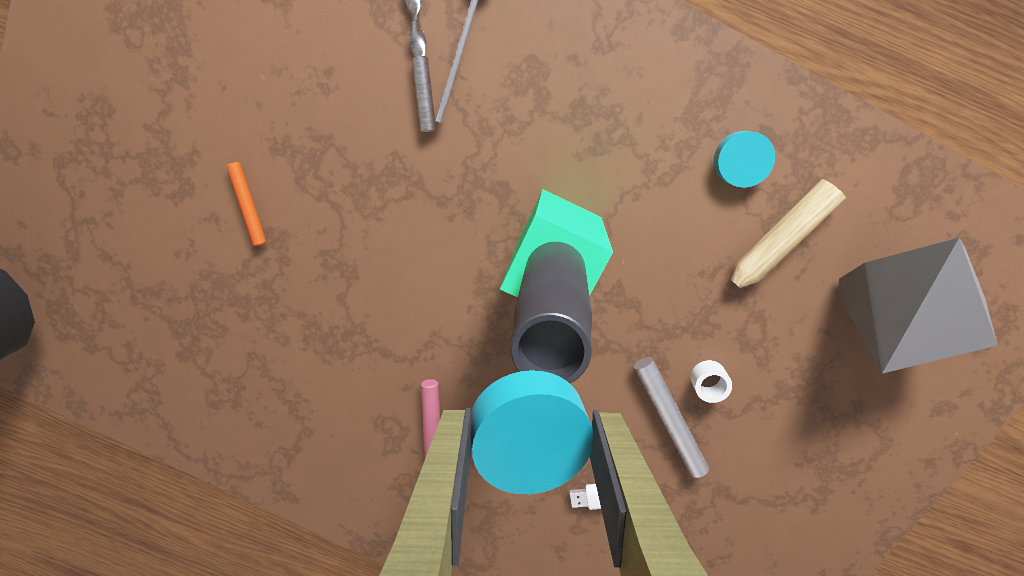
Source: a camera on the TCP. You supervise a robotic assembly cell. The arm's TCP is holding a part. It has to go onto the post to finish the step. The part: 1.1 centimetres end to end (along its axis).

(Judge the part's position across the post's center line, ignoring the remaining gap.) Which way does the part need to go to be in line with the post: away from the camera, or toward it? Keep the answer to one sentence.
It needs to go toward the camera.
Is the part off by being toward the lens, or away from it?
Away from the lens, 8 mm.
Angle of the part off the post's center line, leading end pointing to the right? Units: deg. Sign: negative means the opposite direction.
-13.2
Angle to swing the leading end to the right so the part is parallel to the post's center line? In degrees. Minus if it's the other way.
13.2
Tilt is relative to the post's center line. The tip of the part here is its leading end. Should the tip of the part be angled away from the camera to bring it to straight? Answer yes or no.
yes
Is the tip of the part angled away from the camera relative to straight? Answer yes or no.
no
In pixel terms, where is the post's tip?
[550, 351]
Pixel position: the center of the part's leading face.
[526, 419]
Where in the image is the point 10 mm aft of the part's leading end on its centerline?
[533, 443]
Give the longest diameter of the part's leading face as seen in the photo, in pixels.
115
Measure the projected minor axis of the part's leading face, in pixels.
93
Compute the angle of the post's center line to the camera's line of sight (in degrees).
23.7
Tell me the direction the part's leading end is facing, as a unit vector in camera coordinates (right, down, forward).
[-0.14, -0.39, 0.91]
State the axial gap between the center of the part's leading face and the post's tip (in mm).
29
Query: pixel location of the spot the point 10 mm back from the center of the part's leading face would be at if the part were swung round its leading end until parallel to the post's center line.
[524, 439]
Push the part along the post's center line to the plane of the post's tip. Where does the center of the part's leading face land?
[532, 372]
